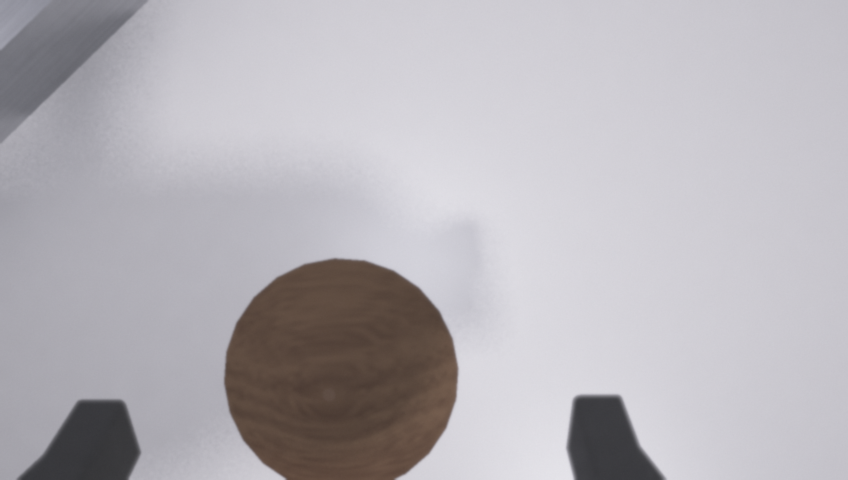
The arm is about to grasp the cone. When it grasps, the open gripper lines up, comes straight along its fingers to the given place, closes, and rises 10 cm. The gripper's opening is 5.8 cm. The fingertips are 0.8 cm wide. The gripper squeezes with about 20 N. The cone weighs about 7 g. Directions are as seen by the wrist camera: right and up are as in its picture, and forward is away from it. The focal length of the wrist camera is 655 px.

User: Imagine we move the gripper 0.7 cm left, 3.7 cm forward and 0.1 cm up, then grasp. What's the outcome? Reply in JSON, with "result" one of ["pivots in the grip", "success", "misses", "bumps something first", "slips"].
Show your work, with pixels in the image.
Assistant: Open fingertips: (186, 365) and (491, 362)
Their height above the table: 1.3 cm
Way in: clear.
The fingers overlap it by 0.7 cm from their tips.
They meet a corner or a slope.
That's too steep for friction to hold.
Answer: {"result": "slips"}
